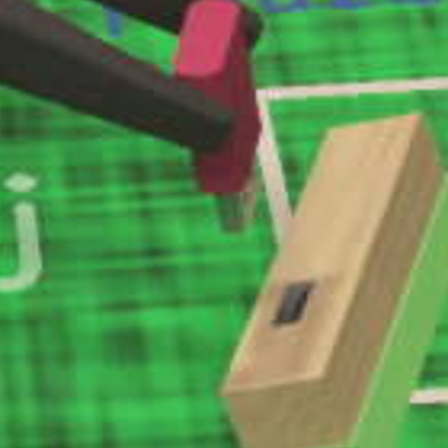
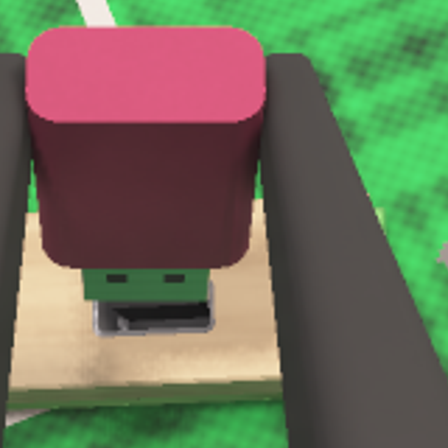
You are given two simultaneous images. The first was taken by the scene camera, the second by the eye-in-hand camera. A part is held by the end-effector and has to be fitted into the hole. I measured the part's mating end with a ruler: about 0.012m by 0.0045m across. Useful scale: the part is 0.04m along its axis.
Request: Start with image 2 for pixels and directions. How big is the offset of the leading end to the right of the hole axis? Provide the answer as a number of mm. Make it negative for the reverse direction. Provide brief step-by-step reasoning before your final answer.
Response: Leading end at (145, 280), hole at (153, 307)
Gap along the axis ≈ 22.4 mm
Pushed straight in, it lands at (181, 311)
Its miss has a component of 28.0 px to the right
Scale that way ≈ 9.13 px/mm
Offset = 28.0 / 9.13 = 3.1 mm
Answer: +3.1
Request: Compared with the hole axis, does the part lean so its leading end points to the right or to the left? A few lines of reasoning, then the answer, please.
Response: Leading end at (145, 280)
30 mm back along its center line: (145, 132)
If it were straight, that would be at (81, 224)
The difference has a component of 60.1 px to the right
At about 11.98 px/mm, that's 60.1 / 11.98 = 5.0 mm
Its back end leans asin(5.0 / 30) = 10° that way, so its leading end points to the left
Answer: Left
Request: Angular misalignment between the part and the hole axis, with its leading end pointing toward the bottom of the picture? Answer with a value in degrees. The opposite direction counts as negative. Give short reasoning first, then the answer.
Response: Leading end at (145, 280)
30 mm back along its center line: (145, 132)
If it were straight, that would be at (81, 224)
The difference has a component of 93.0 px toward the top of the picture
At about 12.13 px/mm, that's 93.0 / 12.13 = 7.7 mm
Its back end leans asin(7.7 / 30) = 15° that way, so its leading end points toward the bottom of the picture
Answer: +15
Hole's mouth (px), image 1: (293, 303)
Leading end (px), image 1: (241, 209)
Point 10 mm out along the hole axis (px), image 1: (273, 257)
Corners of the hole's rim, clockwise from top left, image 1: (289, 285), (313, 281), (297, 321), (273, 325)
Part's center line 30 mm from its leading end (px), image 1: (214, 80)
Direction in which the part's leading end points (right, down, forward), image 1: [0.15, 0.73, 0.67]
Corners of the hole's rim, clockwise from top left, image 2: (97, 287), (208, 282), (210, 326), (98, 332)
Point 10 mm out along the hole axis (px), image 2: (137, 293)
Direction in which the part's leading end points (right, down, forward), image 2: [0.00, 0.60, 0.80]
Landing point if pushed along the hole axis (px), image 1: (286, 314)
